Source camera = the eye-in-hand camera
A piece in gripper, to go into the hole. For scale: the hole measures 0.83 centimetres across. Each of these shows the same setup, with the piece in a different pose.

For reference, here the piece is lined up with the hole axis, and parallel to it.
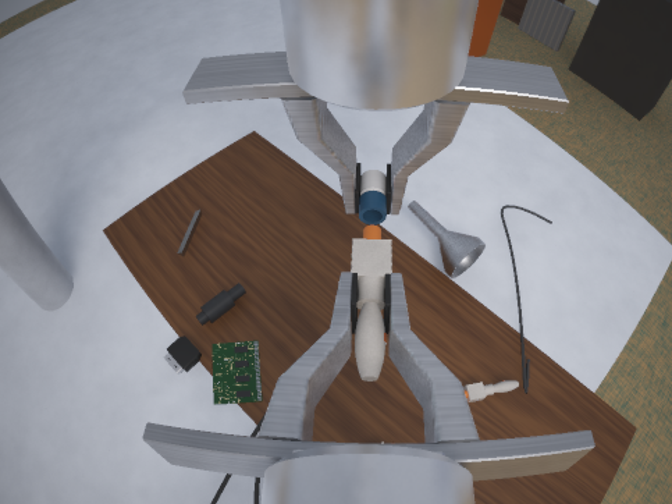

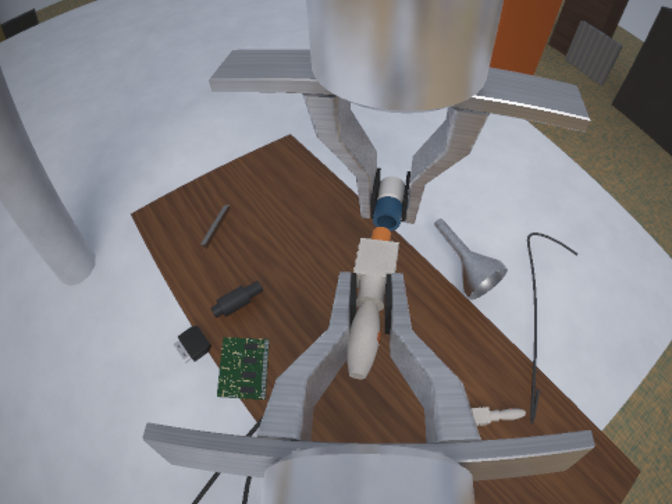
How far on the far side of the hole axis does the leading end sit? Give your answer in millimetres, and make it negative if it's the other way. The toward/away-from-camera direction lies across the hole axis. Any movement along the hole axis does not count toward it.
0.4

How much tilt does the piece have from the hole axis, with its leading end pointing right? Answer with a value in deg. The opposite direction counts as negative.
0

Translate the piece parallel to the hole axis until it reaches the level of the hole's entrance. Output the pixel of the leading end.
(383, 222)

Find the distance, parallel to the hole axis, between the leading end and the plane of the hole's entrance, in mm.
5.7 mm

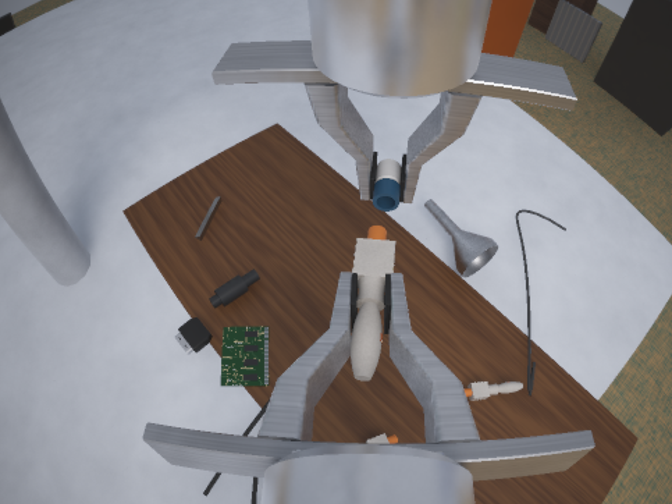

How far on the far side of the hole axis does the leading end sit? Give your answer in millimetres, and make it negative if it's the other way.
-1.2

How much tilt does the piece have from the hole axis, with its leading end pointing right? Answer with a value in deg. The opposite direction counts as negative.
0

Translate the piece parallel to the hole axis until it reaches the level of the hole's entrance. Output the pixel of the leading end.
(380, 200)

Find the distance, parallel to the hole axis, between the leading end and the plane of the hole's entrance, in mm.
17.0 mm

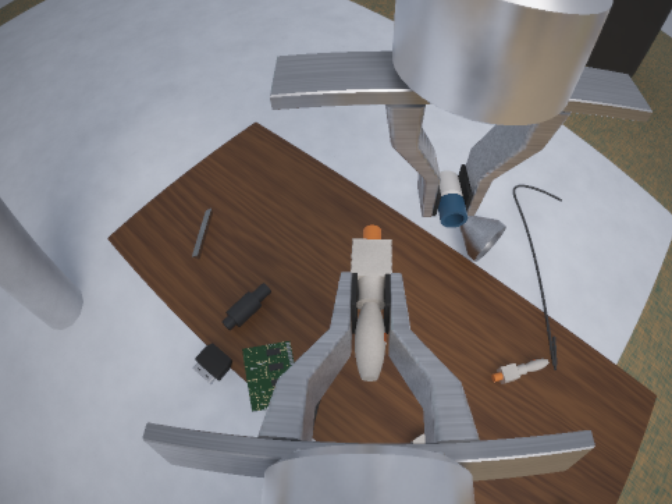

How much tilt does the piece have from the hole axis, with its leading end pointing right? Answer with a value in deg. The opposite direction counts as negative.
4

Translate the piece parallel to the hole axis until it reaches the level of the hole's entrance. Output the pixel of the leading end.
(372, 227)

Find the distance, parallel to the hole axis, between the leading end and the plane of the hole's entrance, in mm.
1.4 mm

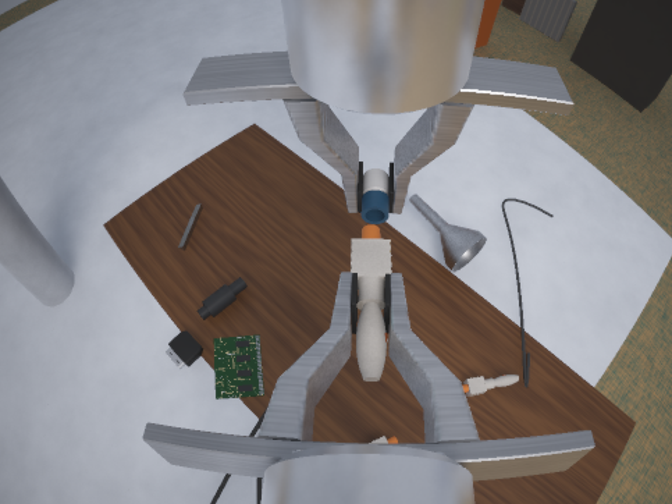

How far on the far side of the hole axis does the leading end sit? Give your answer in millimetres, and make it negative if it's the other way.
-0.1

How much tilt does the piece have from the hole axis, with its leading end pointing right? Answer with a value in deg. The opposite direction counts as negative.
-1

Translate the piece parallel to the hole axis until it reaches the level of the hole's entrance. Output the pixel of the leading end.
(371, 215)

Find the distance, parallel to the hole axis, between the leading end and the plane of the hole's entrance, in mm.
7.5 mm

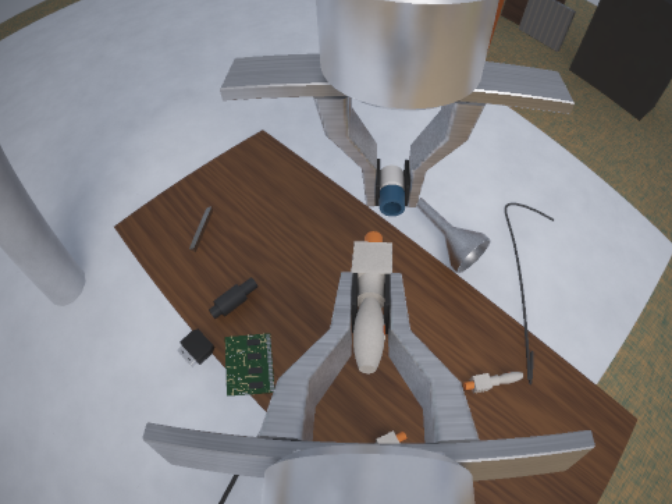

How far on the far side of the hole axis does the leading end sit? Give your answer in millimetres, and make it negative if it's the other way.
-2.3

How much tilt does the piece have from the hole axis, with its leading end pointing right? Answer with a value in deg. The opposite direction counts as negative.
1

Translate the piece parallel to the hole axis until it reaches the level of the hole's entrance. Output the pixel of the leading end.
(374, 204)

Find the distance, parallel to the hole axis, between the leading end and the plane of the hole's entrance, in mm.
18.4 mm

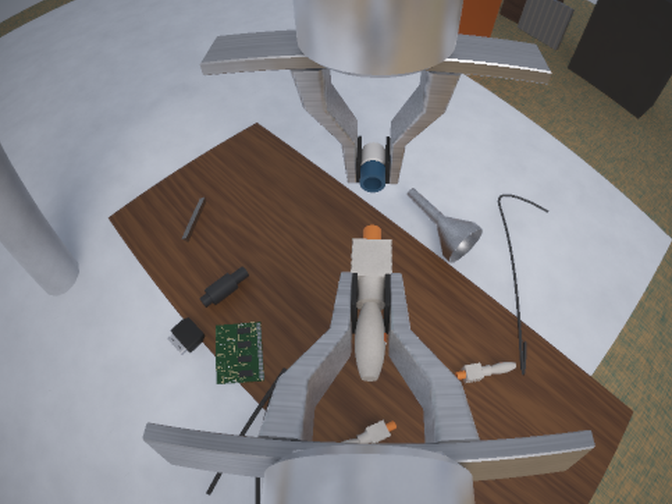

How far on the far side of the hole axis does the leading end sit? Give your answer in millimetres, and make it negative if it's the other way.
0.0

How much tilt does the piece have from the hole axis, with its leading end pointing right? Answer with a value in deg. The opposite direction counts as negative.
0

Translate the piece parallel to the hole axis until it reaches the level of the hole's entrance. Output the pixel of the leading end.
(373, 183)

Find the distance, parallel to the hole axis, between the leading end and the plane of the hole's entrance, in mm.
26.7 mm

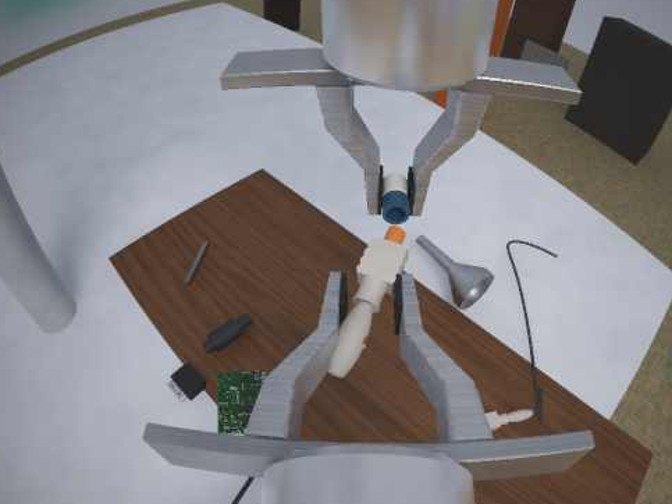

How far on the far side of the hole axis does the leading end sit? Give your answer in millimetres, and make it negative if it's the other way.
-1.6

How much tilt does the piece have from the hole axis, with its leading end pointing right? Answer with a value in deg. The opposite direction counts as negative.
22

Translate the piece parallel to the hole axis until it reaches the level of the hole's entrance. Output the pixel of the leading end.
(396, 211)

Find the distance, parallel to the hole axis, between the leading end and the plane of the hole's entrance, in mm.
11.9 mm
